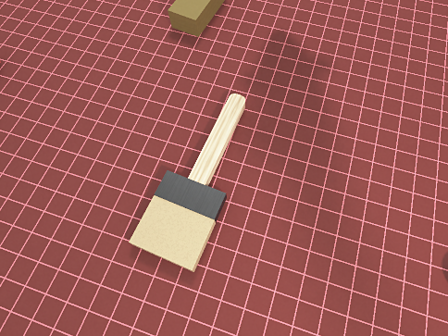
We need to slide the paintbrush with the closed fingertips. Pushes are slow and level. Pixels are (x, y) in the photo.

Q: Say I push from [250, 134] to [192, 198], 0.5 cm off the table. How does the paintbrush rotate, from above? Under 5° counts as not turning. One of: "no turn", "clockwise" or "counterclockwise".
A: no turn
